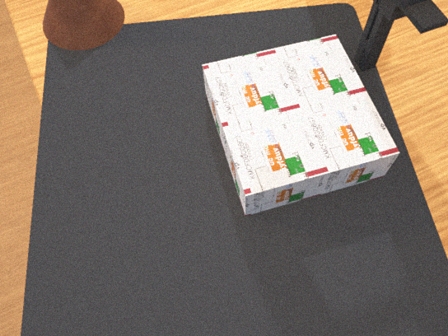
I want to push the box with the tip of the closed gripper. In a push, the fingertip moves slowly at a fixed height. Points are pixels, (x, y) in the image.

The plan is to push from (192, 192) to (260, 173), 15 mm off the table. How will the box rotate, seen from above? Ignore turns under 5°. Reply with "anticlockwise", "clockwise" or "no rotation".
anticlockwise
